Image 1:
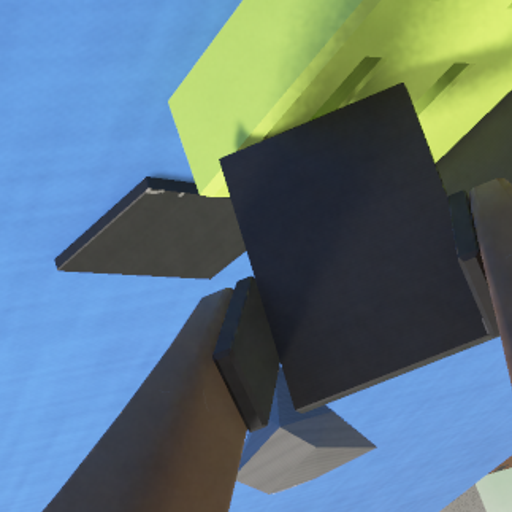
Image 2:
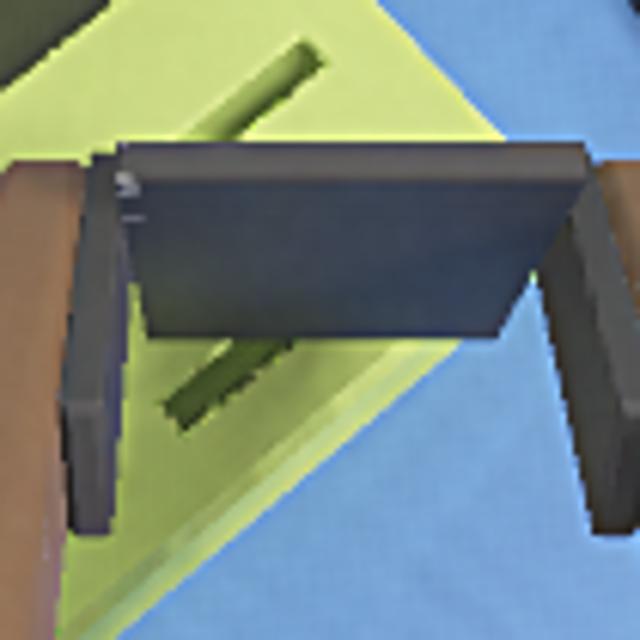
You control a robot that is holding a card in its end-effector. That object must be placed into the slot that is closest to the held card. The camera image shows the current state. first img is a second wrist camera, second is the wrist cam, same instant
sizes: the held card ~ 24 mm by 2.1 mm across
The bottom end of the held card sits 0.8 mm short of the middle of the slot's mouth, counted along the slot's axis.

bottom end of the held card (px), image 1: (312, 122)
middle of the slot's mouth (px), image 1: (320, 120)
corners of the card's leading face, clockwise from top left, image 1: (218, 158), (403, 81), (406, 87), (224, 163)
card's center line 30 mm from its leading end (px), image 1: (392, 357)
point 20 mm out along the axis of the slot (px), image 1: (379, 264)
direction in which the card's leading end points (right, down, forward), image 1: [-0.31, -0.87, 0.38]
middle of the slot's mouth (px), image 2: (309, 302)
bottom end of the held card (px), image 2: (321, 326)
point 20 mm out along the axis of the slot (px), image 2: (305, 220)
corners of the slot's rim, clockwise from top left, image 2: (160, 401), (429, 176), (454, 204), (185, 431)
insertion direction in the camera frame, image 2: [0.05, 0.23, 0.97]
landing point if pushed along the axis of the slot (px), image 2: (321, 328)
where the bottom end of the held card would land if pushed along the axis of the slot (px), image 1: (310, 117)
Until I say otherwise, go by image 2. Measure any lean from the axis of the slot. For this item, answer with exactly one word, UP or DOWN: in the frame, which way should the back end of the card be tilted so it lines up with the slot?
DOWN
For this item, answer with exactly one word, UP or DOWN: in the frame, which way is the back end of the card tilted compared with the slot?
UP
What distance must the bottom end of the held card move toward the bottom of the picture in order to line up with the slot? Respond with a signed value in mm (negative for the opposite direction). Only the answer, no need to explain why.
-1.9
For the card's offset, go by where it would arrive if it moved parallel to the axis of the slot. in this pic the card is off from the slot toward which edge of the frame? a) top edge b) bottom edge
b
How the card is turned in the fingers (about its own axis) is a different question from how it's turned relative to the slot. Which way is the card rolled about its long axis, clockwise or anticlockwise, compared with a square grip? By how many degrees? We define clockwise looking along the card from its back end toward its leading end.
0 deg
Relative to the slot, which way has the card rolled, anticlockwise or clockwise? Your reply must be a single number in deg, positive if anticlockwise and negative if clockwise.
-40
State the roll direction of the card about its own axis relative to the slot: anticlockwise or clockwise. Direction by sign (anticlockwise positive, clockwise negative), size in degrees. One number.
-40
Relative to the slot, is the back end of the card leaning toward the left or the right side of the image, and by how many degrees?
Toward the right side, 3 degrees
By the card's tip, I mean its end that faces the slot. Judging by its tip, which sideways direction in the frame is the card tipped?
Left
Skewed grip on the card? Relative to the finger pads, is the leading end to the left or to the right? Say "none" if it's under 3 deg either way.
none
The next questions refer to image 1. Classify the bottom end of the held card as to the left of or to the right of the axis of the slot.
left
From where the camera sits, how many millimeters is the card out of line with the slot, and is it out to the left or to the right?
1.1 mm, to the left
